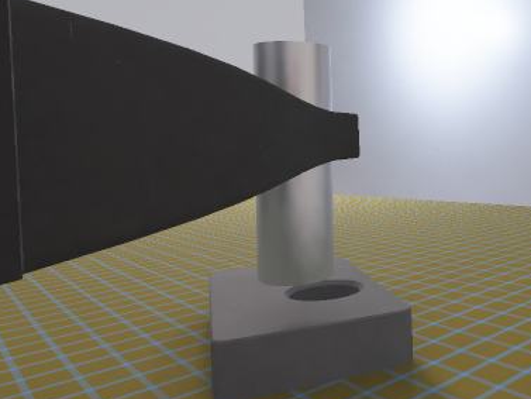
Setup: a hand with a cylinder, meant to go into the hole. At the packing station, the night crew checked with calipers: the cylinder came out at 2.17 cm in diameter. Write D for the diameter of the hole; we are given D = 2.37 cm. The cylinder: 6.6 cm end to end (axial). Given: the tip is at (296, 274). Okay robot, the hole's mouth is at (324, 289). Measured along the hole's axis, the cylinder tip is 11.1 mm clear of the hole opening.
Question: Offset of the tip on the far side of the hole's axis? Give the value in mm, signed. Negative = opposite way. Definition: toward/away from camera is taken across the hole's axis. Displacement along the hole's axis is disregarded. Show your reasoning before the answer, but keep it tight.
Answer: Tip at (296, 274), hole at (324, 289)
Gap along the axis ≈ 11.1 mm
Pushed straight in, it lands at (297, 312)
Its miss has a component of 20.2 px closer to the camera
Scale that way ≈ 0.86 px/mm
Offset = 20.2 / 0.86 = 23.5 mm
So: -23.5

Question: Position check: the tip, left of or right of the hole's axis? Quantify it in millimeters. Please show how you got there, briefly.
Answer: Tip at (296, 274), hole at (324, 289)
Gap along the axis ≈ 11.1 mm
Pushed straight in, it lands at (297, 312)
Its miss has a component of 27.7 px left
Scale that way ≈ 3.26 px/mm
Offset = 27.7 / 3.26 = 8.5 mm
So: left, 8.5 mm

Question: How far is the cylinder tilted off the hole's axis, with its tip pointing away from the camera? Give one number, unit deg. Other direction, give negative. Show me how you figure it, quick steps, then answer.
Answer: If it were straight, the cylinder would be seen about 77° from end-on
It's seen about 74° from end-on
Its top leans 77 - 74 = 3° closer to the camera, so its tip points farther from the camera
So: 3

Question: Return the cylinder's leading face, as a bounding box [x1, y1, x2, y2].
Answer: [257, 264, 333, 286]

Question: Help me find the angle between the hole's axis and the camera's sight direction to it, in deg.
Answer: 76°
